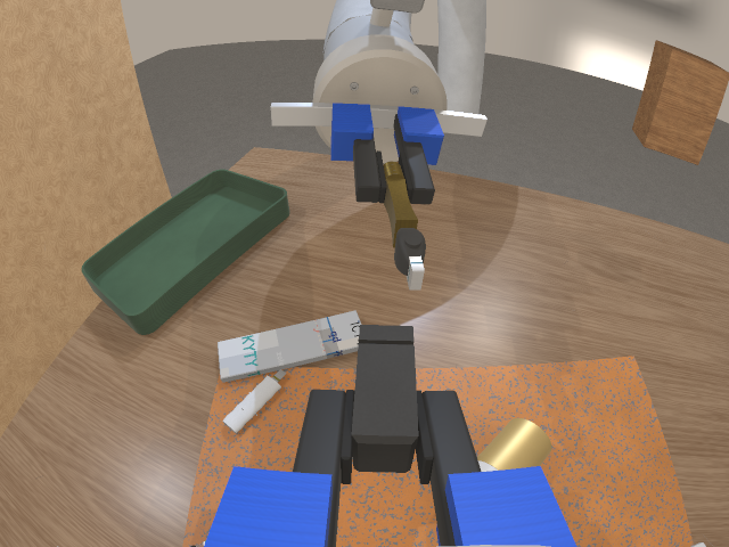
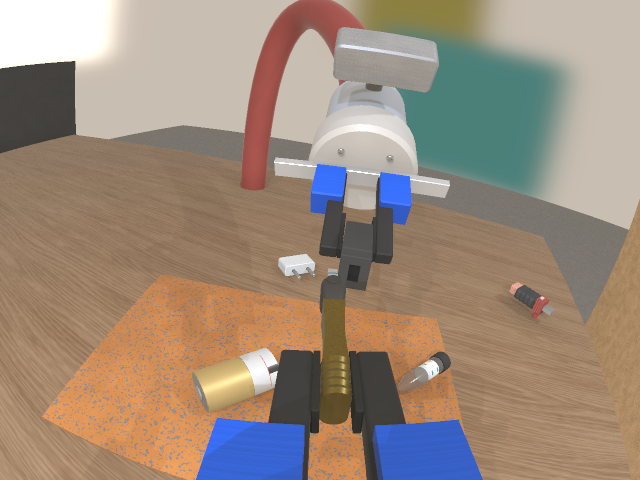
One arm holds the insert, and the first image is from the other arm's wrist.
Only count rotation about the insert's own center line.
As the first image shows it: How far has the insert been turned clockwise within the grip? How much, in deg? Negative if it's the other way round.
-2.0
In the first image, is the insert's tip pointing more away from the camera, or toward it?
toward
